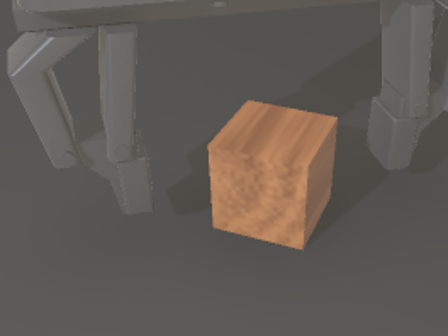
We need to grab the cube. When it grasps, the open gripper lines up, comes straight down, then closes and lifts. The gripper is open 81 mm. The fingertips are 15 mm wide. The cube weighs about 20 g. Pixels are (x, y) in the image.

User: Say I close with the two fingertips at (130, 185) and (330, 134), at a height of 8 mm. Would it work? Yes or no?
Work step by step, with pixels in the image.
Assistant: Way in: clear.
The fingers overlap it by 24 mm from their tips.
They only catch its edge, so the first finger pushes it aside.
Answer: No
